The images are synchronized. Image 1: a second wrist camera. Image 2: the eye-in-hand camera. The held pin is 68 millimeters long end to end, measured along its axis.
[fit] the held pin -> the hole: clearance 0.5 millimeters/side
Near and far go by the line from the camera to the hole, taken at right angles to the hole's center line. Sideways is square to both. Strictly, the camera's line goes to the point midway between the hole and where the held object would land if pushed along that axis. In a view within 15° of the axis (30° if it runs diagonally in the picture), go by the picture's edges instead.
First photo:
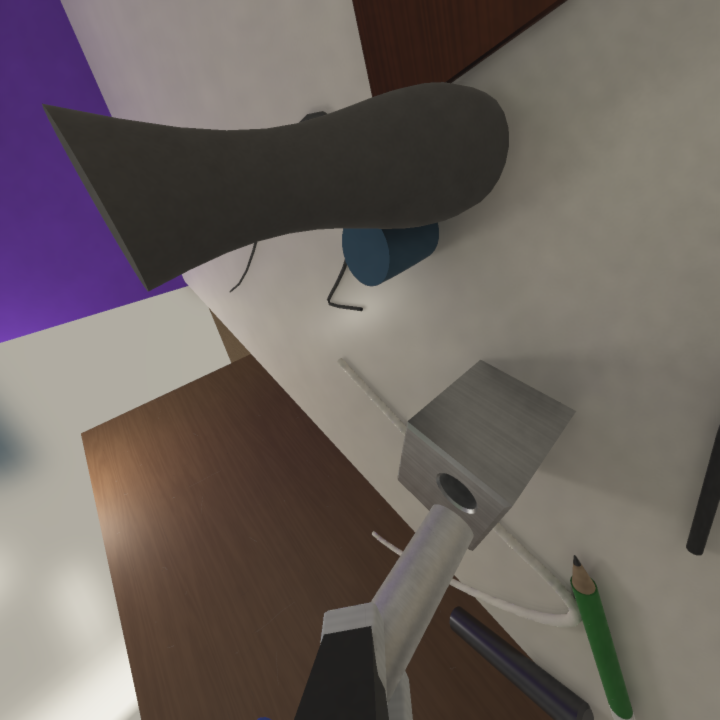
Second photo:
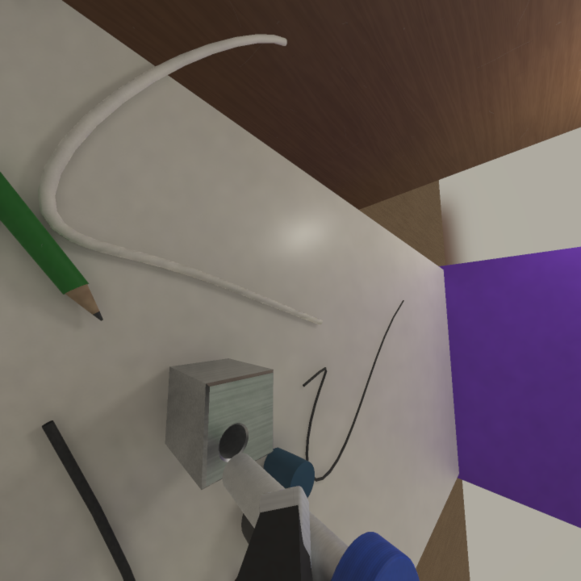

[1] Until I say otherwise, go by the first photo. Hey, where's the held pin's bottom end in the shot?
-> x=451, y=521

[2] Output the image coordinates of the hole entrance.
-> x=455, y=493

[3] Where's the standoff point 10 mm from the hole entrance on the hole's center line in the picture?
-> x=438, y=513

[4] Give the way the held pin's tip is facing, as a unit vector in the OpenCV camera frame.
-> [0.66, -0.54, 0.53]

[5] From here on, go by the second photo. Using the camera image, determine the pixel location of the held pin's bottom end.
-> x=237, y=471

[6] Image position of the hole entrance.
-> x=234, y=441

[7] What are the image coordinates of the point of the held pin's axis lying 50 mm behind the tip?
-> x=324, y=568

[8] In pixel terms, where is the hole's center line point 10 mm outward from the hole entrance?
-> x=246, y=450

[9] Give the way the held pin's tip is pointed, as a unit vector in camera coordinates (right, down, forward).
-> [-0.61, 0.14, 0.78]

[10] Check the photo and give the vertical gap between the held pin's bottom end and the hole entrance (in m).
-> 0.011 m

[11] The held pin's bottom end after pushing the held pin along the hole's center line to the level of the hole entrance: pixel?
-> x=224, y=459

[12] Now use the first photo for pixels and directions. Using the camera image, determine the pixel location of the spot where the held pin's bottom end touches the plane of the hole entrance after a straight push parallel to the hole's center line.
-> x=472, y=496

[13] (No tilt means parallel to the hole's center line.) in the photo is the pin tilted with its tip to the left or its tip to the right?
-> left

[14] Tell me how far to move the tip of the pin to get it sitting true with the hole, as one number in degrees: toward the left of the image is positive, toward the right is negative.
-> -7°

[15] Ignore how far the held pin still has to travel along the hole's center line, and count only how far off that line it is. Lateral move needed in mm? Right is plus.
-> -4 mm

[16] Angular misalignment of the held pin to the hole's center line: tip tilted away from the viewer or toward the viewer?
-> Toward

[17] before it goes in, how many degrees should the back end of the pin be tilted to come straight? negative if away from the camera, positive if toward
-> +2°

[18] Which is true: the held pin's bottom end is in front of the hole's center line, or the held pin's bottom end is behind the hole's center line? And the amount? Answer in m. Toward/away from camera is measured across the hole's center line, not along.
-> In front, 0.006 m

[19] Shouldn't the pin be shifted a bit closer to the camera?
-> No
